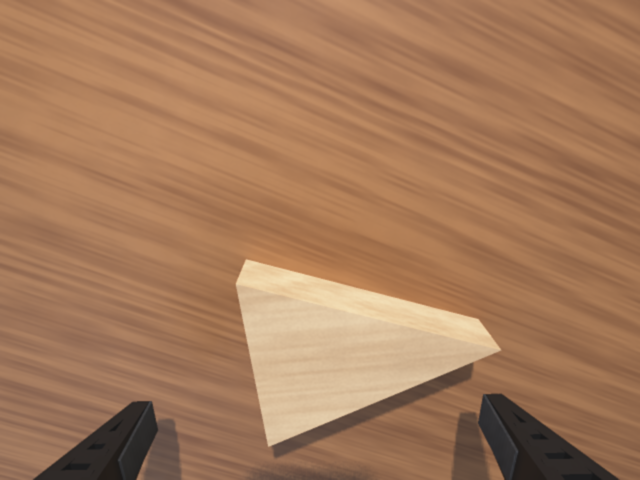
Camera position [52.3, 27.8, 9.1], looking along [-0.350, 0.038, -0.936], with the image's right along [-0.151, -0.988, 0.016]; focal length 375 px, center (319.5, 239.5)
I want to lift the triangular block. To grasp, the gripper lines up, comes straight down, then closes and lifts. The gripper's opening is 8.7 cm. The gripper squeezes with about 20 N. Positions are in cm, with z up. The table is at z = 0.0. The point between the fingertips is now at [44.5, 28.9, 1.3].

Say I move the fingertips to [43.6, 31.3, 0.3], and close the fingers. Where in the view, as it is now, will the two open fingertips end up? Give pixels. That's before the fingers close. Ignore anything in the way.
[100, 422] and [388, 416]

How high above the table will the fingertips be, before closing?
0.3 cm

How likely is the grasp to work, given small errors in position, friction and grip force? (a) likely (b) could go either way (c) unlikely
c
